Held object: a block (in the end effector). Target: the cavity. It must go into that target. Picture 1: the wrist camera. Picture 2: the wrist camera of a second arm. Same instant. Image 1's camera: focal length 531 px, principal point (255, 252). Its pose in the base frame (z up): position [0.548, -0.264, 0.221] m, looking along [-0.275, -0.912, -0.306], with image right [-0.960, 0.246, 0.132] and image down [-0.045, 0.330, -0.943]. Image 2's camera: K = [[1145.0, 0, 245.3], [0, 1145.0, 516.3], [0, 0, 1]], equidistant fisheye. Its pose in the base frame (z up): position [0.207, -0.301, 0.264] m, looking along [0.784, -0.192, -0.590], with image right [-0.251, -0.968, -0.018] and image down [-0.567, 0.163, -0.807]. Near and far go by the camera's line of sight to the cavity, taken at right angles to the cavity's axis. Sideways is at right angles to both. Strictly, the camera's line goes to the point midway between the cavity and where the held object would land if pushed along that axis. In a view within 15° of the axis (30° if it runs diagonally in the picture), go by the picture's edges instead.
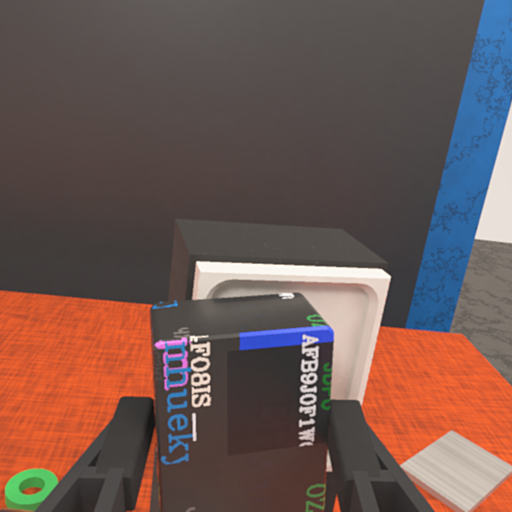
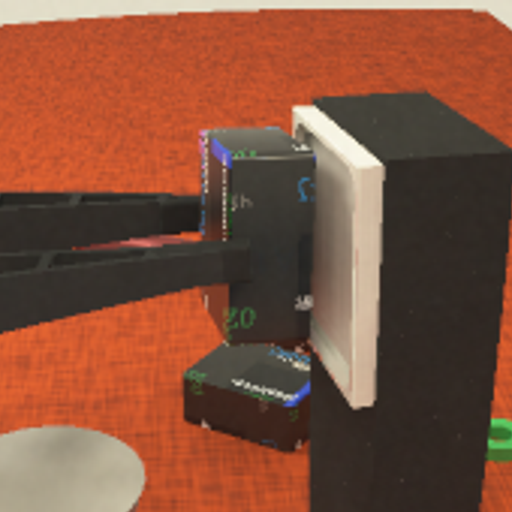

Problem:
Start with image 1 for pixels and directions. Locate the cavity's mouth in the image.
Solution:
(282, 382)

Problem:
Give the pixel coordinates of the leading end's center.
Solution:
(229, 387)

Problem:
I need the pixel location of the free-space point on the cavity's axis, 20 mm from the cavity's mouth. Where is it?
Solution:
(304, 423)

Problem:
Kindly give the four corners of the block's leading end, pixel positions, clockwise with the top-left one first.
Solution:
(151, 304), (302, 293), (296, 458), (159, 477)

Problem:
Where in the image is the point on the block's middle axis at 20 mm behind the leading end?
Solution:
(243, 428)

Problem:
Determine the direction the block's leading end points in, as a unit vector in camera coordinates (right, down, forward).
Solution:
[-0.22, -0.28, 0.94]

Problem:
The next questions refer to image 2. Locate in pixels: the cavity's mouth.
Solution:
(321, 252)

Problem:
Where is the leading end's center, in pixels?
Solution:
(293, 230)

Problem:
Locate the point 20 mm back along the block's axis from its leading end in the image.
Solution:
(227, 233)

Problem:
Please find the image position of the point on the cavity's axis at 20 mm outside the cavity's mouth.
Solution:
(253, 260)

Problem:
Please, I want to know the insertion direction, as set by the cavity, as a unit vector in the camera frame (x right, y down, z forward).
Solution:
[0.97, -0.16, 0.19]

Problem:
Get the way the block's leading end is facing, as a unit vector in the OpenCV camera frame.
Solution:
[0.98, -0.10, 0.20]

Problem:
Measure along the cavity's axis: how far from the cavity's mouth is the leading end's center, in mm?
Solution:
3.1 mm

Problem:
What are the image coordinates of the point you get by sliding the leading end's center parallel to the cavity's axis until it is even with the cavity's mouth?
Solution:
(304, 229)

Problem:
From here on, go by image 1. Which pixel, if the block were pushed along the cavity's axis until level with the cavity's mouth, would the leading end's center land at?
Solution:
(227, 381)

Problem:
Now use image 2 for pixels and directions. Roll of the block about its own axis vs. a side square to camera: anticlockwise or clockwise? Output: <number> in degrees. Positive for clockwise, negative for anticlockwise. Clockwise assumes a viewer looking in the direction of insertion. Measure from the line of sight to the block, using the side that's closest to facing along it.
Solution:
15

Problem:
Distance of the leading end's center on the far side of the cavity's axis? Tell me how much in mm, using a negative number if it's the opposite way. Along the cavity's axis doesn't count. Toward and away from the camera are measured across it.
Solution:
15.4

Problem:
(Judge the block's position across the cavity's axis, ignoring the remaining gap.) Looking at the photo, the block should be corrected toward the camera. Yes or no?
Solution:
Yes

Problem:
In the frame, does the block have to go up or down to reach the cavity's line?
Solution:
It has to go down in the frame.

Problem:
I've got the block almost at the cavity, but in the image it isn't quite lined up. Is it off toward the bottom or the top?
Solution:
top

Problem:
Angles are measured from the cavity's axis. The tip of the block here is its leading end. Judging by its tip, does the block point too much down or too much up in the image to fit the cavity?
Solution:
down

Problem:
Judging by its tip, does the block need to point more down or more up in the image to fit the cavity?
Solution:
up

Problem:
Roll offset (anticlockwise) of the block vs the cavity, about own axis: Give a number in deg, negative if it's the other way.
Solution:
6
